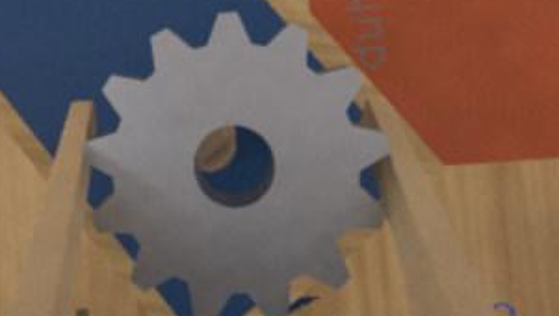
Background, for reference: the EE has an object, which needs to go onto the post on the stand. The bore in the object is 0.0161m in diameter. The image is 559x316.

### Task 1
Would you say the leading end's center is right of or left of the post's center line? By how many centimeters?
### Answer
right, 0.6 cm
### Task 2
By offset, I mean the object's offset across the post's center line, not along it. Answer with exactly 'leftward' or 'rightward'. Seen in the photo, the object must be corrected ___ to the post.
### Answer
leftward
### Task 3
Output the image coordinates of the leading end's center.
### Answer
(234, 156)
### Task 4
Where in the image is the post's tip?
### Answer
(208, 145)
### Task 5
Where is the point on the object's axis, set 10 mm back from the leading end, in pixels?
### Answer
(234, 165)
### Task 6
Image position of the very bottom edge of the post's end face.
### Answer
(209, 164)
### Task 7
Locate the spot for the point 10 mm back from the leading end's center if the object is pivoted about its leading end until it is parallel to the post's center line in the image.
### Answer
(234, 164)
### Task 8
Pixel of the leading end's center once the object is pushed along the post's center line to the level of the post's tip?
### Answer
(234, 145)
